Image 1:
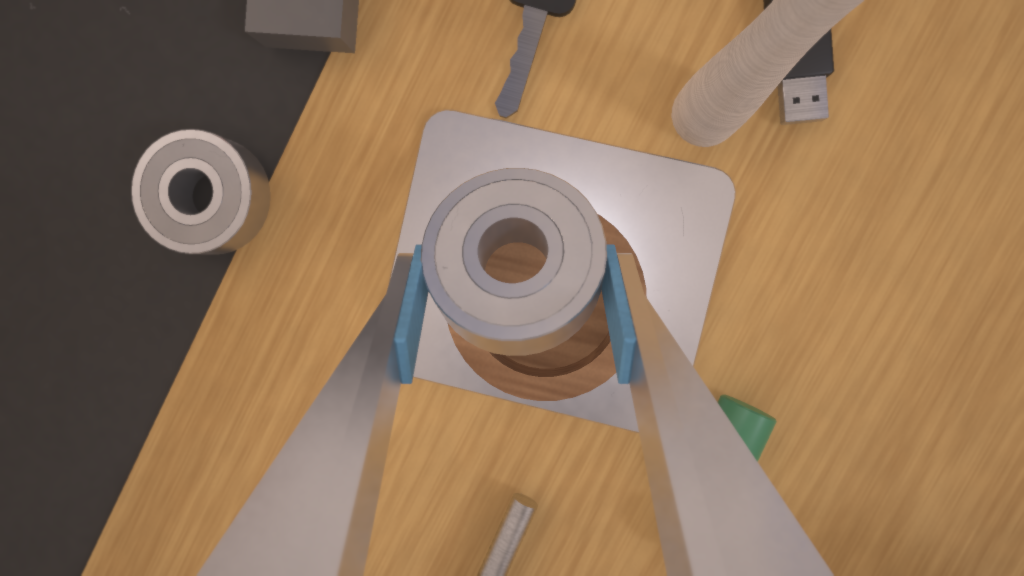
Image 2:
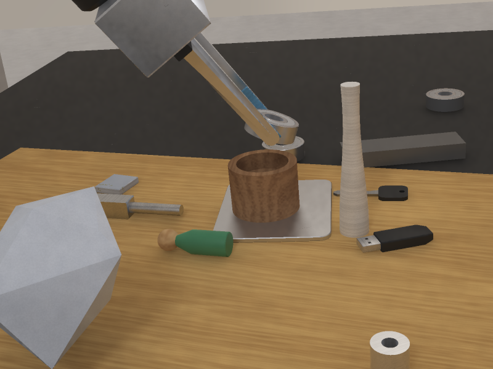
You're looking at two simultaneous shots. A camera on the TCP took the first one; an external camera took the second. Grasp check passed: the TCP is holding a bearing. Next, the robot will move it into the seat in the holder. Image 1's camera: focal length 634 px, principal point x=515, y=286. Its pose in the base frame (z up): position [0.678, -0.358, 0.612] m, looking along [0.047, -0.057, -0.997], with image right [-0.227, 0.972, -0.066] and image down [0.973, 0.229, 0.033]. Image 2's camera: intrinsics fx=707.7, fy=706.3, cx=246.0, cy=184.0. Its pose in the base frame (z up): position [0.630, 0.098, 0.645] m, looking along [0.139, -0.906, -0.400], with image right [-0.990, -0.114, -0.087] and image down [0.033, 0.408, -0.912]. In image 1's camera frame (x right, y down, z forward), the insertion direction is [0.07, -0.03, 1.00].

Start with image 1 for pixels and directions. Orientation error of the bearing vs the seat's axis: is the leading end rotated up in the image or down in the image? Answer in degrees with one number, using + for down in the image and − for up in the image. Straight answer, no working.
+21
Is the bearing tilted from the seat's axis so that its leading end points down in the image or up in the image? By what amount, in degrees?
Down, 21°
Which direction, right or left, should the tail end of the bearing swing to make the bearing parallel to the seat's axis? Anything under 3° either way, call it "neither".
neither
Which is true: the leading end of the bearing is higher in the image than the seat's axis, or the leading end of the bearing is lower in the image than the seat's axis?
Higher
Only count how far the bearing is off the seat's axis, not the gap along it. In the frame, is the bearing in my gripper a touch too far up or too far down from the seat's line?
up
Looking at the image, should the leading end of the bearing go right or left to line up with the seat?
Right
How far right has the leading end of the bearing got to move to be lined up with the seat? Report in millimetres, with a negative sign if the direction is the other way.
+5.5
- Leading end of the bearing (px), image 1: x=517, y=272
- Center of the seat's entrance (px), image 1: x=544, y=300
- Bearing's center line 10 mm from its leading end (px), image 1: x=513, y=254
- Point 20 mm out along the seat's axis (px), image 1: x=542, y=306
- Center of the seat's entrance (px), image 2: x=262, y=162
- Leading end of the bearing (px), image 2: x=269, y=134
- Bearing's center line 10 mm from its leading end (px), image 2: x=273, y=120
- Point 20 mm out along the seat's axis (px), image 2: x=259, y=135
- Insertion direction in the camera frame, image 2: [0.09, 0.91, 0.40]
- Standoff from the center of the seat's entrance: 17.9 mm
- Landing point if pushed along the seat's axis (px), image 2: x=271, y=158
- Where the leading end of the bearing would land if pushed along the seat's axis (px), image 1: x=521, y=271
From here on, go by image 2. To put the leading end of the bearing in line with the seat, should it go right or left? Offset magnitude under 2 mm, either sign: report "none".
Left
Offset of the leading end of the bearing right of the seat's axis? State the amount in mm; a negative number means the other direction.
+6.4
